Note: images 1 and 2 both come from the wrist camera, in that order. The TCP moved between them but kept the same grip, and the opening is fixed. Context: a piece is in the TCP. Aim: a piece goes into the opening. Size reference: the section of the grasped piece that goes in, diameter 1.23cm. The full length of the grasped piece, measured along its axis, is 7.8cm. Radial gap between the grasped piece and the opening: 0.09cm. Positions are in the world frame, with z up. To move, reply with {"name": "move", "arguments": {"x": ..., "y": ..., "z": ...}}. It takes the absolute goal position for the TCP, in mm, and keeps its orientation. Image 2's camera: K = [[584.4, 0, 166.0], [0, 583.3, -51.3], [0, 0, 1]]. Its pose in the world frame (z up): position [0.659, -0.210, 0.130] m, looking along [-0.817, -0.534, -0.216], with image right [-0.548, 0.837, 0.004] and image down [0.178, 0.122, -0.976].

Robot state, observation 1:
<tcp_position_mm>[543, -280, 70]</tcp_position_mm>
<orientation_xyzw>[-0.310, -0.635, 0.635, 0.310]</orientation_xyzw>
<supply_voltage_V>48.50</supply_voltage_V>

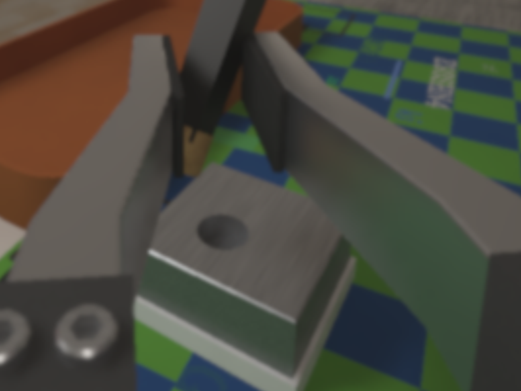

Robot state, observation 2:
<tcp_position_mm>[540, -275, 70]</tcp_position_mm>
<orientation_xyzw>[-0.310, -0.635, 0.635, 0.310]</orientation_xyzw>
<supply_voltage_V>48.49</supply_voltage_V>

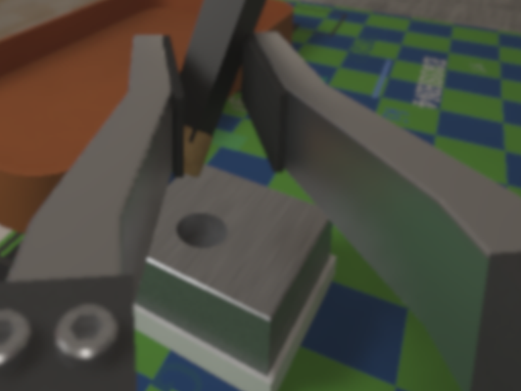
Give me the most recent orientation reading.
[-0.310, -0.635, 0.635, 0.310]
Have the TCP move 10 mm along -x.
{"name": "move", "arguments": {"x": 530, "y": -275, "z": 70}}
